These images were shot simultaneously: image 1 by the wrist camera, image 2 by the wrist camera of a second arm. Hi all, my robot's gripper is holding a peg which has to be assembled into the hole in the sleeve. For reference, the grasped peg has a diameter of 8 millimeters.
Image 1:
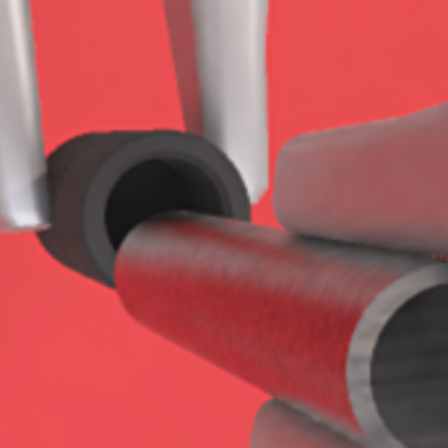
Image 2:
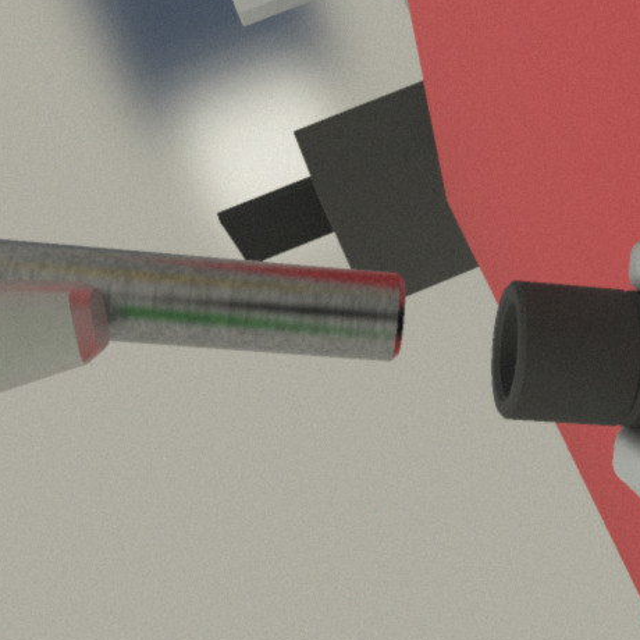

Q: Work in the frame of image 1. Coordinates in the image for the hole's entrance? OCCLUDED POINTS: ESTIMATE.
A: (165, 217)
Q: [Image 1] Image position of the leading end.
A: (174, 272)
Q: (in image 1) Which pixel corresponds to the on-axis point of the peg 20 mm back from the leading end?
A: (268, 305)
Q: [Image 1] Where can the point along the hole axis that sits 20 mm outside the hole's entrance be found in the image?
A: (248, 234)
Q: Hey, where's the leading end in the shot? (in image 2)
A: (400, 317)
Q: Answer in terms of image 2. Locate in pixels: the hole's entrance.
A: (505, 348)
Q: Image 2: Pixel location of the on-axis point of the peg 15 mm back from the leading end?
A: (230, 304)
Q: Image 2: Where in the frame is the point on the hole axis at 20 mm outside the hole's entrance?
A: (274, 331)
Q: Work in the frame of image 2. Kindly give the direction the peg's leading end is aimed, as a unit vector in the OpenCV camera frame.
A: [0.99, 0.09, 0.12]
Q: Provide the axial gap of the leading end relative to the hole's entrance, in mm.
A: 9.1
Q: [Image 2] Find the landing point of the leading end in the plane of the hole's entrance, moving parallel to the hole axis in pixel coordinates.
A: (500, 325)
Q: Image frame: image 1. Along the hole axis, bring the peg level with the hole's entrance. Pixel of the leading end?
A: (143, 261)
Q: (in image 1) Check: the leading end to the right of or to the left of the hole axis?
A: Left
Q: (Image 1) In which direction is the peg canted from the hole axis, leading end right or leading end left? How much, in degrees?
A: 0°
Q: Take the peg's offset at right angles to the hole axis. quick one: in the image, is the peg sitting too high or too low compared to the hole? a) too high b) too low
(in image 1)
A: b
